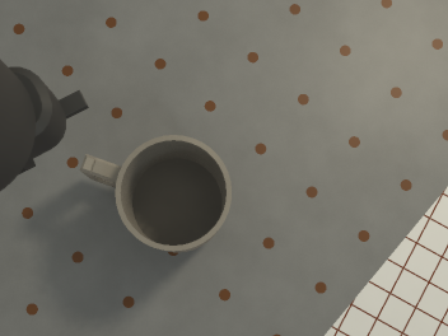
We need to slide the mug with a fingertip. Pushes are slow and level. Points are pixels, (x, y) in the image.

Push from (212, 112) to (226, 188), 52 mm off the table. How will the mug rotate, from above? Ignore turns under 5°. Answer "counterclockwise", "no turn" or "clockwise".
clockwise
